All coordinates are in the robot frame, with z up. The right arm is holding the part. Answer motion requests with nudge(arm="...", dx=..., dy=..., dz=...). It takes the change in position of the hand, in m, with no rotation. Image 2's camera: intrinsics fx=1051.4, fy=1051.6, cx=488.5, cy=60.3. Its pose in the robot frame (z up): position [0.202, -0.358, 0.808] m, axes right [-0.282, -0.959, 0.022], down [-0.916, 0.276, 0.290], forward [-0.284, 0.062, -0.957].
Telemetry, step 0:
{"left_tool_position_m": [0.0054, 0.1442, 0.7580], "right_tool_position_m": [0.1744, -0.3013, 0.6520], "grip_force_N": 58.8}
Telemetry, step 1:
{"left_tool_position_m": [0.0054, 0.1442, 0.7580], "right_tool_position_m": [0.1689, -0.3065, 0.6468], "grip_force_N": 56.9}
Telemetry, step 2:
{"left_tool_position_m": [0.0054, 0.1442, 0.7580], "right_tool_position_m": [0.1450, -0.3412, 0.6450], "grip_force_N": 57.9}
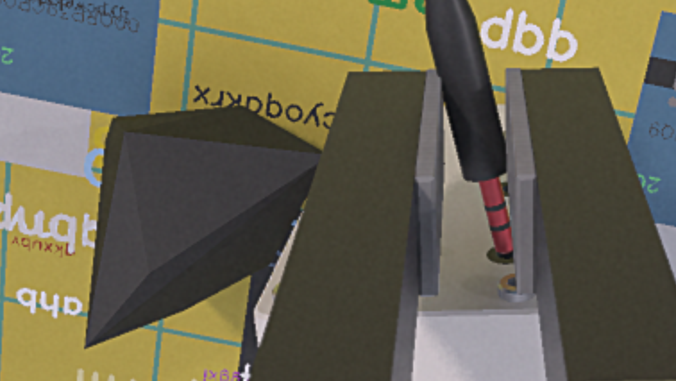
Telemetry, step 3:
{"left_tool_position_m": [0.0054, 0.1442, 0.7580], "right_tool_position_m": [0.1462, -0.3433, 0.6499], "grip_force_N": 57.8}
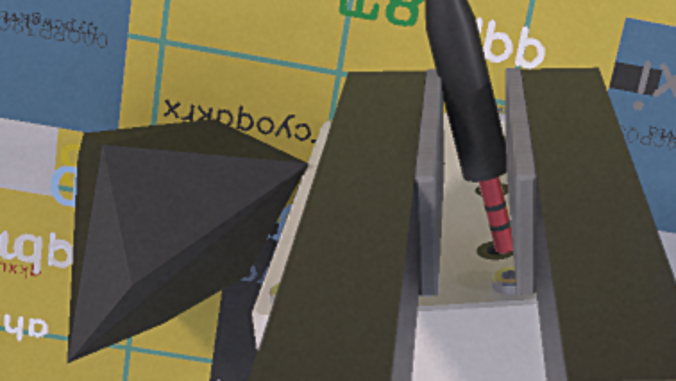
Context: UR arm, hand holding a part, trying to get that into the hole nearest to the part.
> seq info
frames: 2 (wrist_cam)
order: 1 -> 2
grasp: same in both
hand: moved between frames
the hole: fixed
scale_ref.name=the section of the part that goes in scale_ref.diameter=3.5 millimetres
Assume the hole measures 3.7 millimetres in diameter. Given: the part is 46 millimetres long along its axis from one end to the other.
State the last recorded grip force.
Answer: 57.8 N

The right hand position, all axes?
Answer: [0.1462, -0.3433, 0.6499]

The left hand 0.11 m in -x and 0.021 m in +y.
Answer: nudge(arm="left", dx=-0.1100, dy=0.0210, dz=0.0000)
